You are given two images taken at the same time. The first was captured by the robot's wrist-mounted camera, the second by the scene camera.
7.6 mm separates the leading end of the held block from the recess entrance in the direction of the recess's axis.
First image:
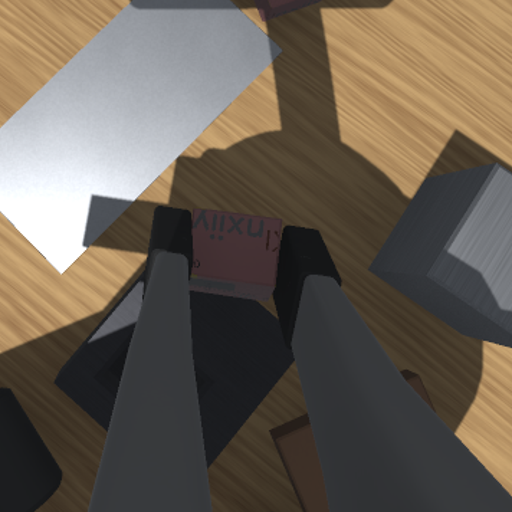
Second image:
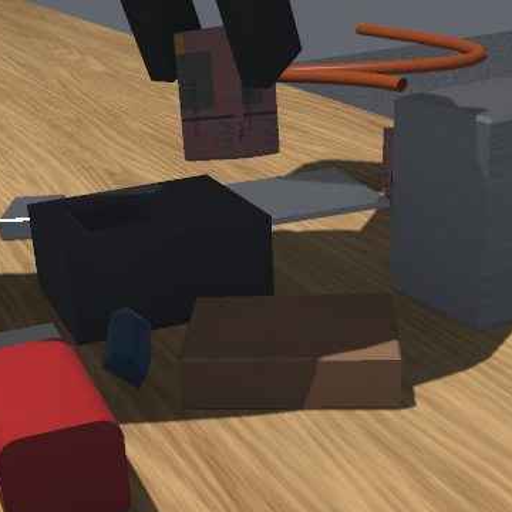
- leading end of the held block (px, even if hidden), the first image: [231, 266]
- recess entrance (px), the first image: [154, 379]
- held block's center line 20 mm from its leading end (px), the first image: [232, 254]
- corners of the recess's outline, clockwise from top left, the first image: [144, 327], [206, 382], [164, 433], [102, 376]
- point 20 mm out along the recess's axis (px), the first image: [157, 393]
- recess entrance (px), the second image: [111, 212]
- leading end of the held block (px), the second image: [232, 157]
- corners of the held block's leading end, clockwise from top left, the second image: [187, 161], [219, 156], [277, 153], [245, 158]
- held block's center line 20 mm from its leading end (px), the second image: [226, 78]
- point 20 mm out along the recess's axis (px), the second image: [102, 133]
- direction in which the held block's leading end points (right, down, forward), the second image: [0.09, 0.96, 0.26]
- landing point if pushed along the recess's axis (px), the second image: [233, 185]
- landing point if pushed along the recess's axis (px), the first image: [227, 265]

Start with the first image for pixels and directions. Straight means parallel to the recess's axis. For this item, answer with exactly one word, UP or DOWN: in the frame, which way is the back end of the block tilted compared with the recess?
UP

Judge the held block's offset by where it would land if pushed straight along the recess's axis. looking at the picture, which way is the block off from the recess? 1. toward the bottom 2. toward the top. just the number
2

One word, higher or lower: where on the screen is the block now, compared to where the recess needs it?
higher

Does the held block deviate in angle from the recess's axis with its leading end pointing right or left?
right

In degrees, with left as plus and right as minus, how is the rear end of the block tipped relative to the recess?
+6.5°

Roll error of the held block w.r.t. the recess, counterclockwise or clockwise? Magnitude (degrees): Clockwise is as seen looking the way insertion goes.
32.3 degrees counterclockwise

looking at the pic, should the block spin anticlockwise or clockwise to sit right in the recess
clockwise

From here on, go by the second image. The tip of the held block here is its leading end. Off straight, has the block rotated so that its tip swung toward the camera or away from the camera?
Toward the camera
